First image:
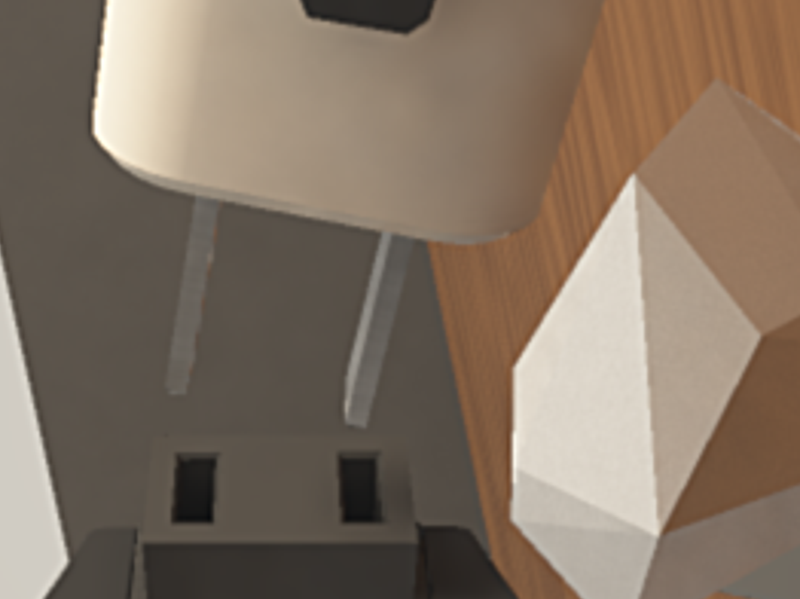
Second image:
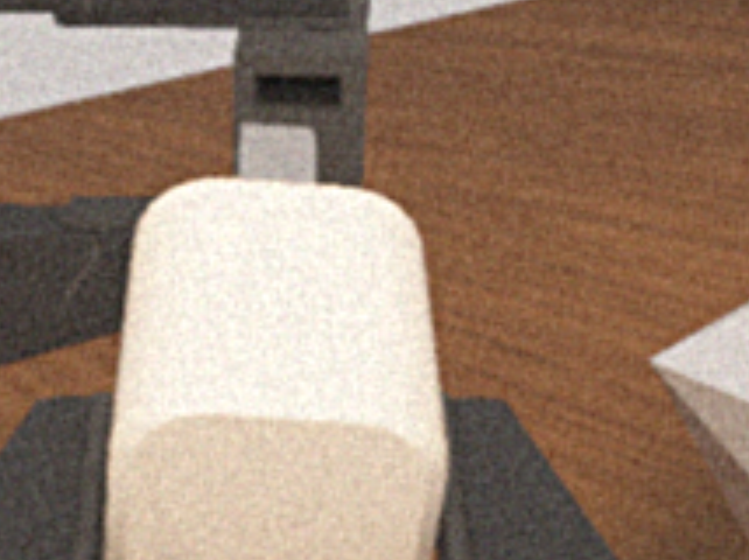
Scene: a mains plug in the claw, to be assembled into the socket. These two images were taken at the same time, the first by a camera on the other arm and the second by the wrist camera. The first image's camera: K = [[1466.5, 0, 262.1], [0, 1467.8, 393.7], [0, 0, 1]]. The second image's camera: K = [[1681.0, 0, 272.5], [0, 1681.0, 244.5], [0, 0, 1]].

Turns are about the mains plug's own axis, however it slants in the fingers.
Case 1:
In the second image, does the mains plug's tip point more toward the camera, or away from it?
away

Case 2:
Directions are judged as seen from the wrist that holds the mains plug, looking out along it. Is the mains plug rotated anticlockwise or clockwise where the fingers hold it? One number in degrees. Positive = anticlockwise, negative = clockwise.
-5

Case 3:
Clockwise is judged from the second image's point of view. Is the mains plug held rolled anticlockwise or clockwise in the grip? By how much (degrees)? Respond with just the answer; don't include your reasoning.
clockwise, 5 degrees
